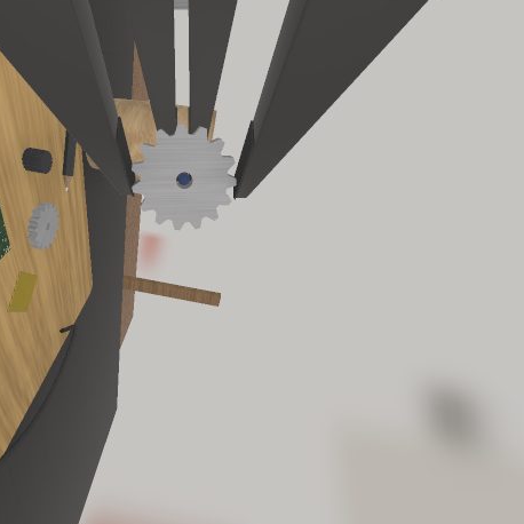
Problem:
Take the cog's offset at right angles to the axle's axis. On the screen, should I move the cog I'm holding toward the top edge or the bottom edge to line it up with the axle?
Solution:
bottom
